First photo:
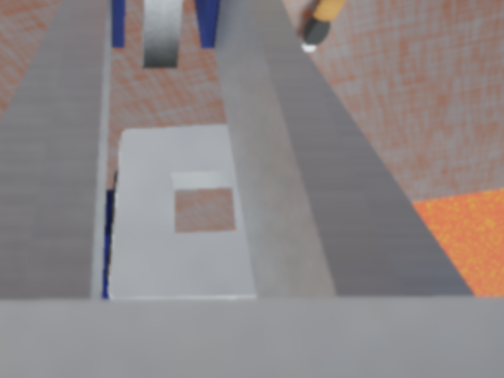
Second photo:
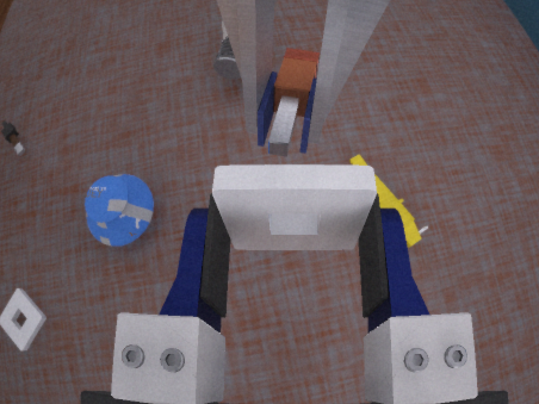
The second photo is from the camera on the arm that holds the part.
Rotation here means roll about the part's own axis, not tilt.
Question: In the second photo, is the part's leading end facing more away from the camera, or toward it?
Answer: Away
